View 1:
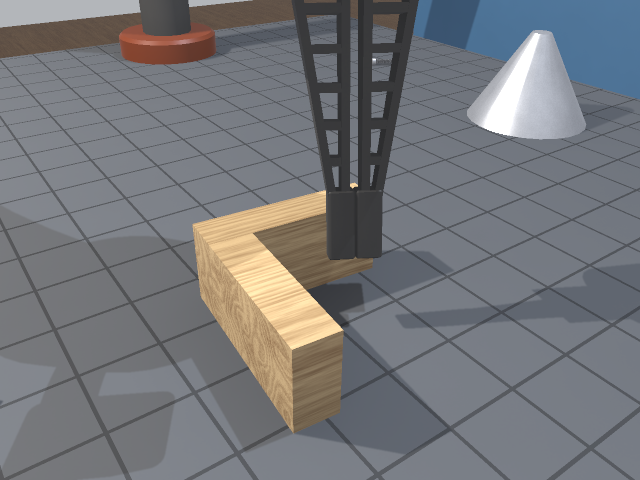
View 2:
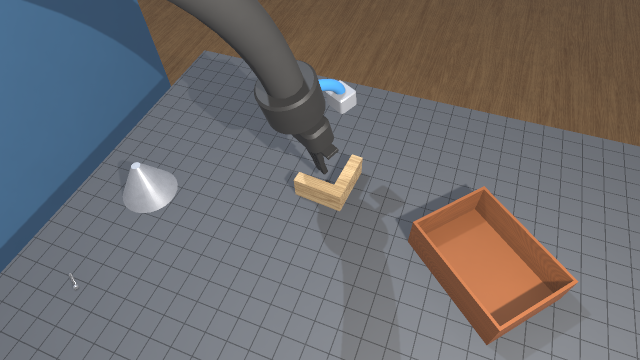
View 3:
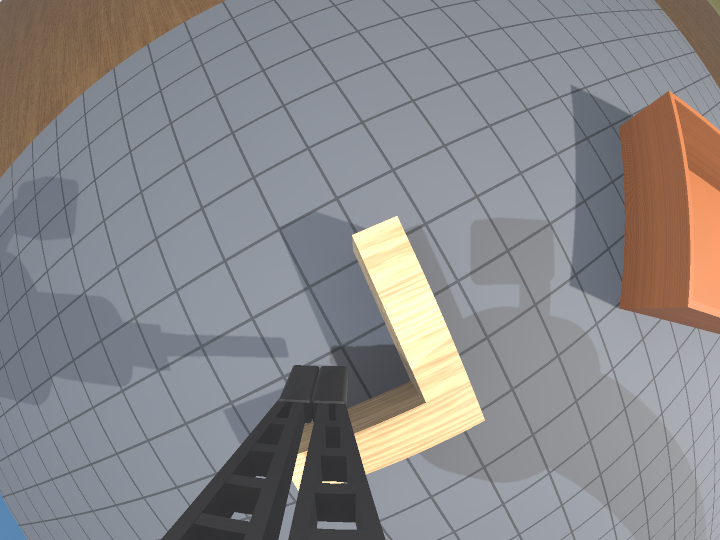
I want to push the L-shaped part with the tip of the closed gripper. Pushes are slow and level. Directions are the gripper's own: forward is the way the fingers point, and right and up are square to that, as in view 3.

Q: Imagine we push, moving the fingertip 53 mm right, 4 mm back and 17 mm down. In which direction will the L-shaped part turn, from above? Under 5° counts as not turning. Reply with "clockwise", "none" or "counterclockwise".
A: counterclockwise

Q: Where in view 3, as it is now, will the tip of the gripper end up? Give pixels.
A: [462, 416]

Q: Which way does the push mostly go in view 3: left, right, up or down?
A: right

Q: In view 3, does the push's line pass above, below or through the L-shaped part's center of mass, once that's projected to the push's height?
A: Below it
